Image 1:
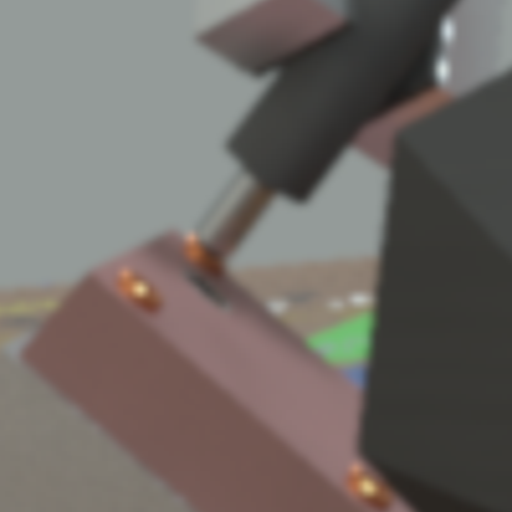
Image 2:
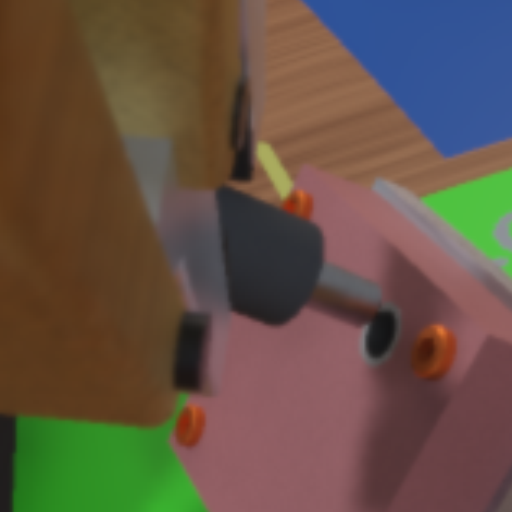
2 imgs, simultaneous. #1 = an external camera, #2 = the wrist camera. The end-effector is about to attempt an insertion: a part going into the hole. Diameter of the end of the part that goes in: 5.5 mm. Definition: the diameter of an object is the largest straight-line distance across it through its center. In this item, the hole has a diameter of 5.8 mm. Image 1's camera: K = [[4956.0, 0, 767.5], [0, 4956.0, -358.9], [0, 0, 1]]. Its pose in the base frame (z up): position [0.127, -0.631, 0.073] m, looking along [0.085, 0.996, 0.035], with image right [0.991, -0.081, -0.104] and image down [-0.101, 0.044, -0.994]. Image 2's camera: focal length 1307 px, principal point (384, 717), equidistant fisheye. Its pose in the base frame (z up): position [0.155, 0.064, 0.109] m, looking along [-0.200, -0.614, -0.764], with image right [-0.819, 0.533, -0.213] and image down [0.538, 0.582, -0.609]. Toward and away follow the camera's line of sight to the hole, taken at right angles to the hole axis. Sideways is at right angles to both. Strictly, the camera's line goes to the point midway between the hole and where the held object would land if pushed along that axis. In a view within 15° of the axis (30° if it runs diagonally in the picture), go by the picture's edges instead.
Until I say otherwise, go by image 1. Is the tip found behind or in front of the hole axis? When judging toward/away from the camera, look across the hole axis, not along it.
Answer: Behind
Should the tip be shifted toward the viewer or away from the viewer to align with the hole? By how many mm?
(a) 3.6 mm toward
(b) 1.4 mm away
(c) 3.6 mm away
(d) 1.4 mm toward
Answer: d
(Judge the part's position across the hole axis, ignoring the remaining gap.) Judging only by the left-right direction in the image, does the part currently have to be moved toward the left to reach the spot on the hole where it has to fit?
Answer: No
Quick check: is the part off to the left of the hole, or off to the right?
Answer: It's off to the left.
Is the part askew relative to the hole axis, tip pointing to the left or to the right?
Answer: Right
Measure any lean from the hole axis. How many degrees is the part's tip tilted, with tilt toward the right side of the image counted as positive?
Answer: 3°
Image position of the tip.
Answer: (208, 249)
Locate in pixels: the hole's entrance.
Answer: (205, 290)
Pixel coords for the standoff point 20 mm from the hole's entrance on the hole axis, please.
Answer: (316, 159)
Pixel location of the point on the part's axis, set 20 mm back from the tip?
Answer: (311, 112)
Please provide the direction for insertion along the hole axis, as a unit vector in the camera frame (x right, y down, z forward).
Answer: [-0.64, 0.77, 0.02]
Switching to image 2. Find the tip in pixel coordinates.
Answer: (371, 307)
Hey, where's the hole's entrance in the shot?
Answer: (380, 334)
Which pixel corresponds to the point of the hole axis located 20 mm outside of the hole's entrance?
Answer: (230, 285)
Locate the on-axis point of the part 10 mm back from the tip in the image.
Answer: (298, 276)
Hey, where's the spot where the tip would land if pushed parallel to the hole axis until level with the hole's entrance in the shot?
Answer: (397, 316)
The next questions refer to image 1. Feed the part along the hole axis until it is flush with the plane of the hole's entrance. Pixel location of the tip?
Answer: (188, 272)
